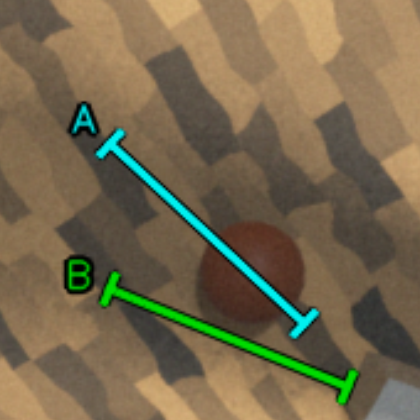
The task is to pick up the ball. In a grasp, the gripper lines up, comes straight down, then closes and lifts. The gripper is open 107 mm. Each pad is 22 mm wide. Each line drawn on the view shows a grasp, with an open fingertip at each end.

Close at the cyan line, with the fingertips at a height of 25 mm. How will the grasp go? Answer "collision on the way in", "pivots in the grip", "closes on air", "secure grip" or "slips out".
secure grip
